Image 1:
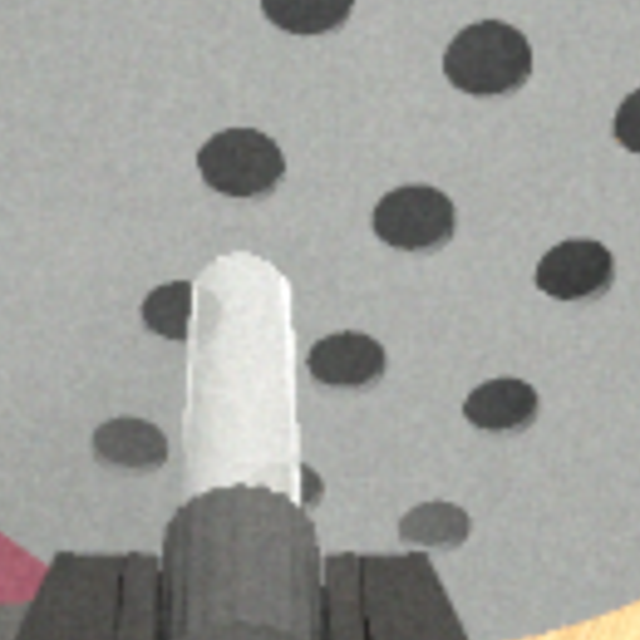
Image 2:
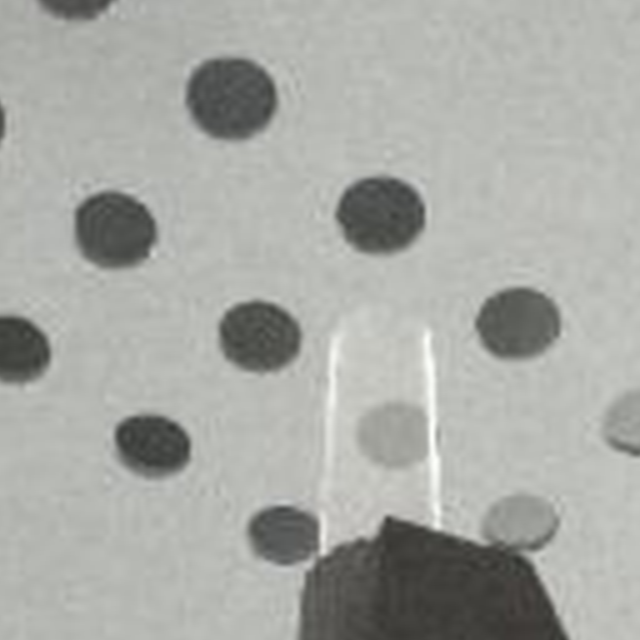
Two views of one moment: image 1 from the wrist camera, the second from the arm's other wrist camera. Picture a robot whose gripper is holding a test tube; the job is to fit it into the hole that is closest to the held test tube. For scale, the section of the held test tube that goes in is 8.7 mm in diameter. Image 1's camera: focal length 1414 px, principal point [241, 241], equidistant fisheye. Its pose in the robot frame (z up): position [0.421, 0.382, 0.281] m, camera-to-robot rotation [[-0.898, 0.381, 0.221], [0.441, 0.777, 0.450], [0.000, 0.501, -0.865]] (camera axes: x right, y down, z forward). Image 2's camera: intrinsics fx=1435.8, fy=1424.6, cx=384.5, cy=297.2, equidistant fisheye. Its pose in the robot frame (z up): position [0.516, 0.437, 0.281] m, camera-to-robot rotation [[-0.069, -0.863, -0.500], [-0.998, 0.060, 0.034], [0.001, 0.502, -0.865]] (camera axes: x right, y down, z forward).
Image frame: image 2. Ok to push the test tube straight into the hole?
Yes. It's lined up and straight, so guide it straight in.
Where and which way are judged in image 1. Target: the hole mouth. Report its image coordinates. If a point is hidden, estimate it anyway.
[240, 167]
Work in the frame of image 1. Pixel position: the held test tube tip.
[240, 291]
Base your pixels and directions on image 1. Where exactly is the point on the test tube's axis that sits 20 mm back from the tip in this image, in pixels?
[240, 429]
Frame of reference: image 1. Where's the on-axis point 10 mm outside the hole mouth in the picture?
[240, 213]
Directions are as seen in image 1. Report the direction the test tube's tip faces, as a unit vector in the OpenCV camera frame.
[0.00, -0.50, 0.87]
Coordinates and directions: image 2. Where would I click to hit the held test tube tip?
[381, 342]
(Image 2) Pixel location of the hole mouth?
[380, 216]
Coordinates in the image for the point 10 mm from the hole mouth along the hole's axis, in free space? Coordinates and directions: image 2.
[380, 263]
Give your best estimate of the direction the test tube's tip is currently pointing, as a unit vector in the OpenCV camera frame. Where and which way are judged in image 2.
[0.00, -0.50, 0.87]
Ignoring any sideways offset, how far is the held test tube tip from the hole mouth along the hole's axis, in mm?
24.4 mm
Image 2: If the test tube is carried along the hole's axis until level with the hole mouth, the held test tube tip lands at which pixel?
[381, 217]
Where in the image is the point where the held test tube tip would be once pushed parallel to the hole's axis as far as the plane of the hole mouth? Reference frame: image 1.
[240, 166]
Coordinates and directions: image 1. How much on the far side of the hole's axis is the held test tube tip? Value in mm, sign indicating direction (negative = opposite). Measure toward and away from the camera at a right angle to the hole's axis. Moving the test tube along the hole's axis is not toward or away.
-0.1
